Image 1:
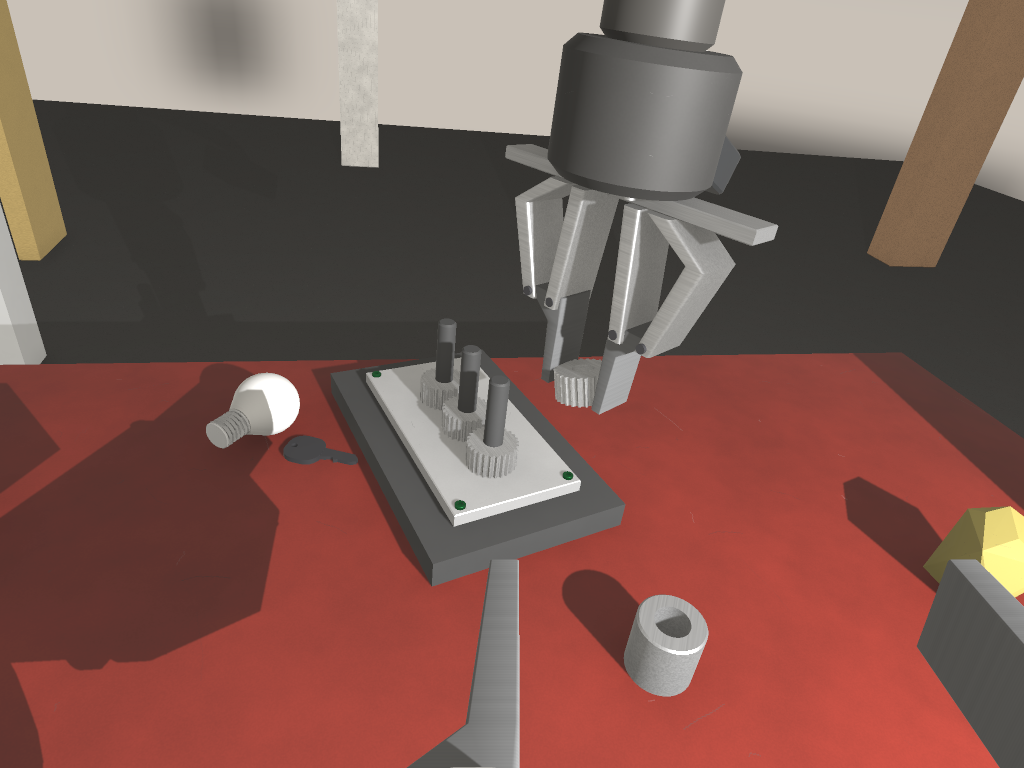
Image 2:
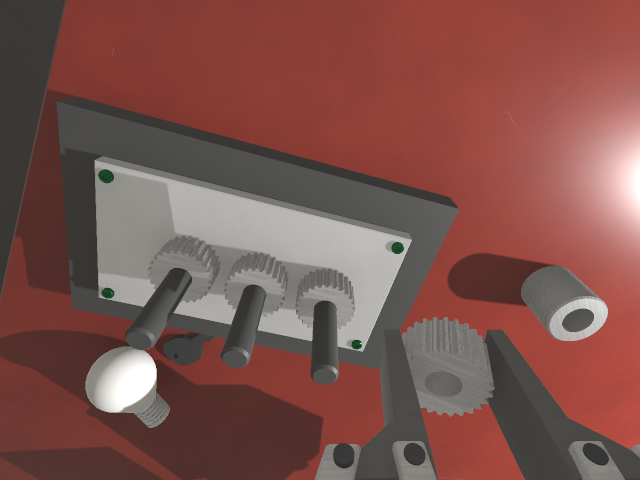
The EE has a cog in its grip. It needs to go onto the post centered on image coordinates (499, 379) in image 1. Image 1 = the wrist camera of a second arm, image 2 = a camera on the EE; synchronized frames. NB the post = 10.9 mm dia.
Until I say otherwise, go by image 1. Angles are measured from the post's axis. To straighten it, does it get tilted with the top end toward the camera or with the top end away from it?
Top toward

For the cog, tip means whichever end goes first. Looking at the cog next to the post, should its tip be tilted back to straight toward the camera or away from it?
Its tip should be tilted back away from the camera.

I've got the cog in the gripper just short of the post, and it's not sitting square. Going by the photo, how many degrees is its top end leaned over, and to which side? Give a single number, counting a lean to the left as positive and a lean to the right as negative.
11°

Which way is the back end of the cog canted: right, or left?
It's canted left.

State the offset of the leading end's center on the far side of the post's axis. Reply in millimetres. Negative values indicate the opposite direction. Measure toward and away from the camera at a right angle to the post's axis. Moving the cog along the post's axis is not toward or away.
-11.6

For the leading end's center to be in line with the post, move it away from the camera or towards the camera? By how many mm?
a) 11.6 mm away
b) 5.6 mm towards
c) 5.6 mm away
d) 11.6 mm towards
a
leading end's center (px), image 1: (584, 395)
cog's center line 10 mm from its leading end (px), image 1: (583, 377)
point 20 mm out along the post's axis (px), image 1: (503, 345)
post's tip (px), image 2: (324, 376)
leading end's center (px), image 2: (442, 349)
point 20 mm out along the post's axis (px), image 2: (323, 426)
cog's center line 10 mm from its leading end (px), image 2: (442, 372)
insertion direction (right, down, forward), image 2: [0.00, -0.46, 0.89]
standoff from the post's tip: 5.0 mm
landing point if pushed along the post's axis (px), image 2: (438, 339)
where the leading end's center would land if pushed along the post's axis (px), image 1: (582, 404)

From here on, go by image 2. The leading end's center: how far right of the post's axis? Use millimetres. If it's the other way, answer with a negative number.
43.6

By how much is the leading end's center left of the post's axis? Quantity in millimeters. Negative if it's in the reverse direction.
-43.6
